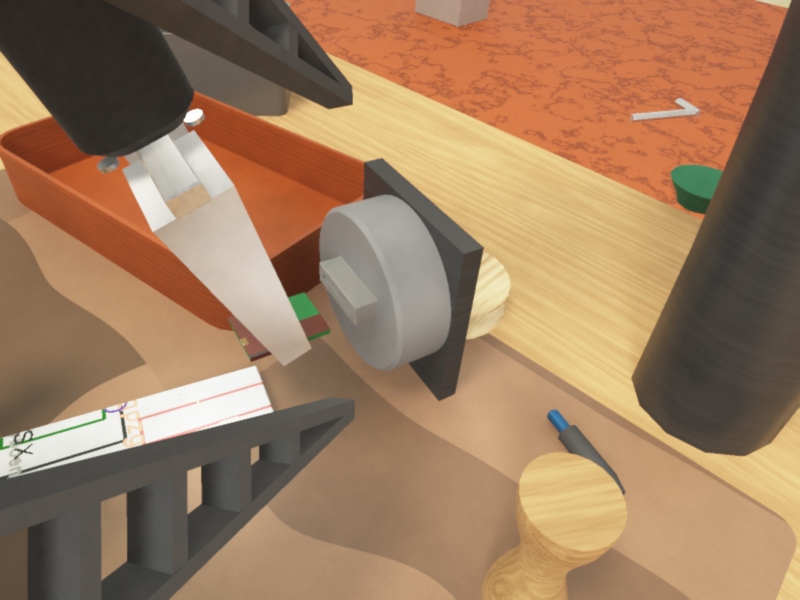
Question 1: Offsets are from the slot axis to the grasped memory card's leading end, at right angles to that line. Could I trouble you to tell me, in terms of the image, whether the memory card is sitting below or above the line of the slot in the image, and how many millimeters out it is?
Below, 4.6 mm
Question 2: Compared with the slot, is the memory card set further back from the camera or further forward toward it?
Further back
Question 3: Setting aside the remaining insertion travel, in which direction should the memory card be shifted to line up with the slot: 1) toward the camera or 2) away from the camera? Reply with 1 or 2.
1
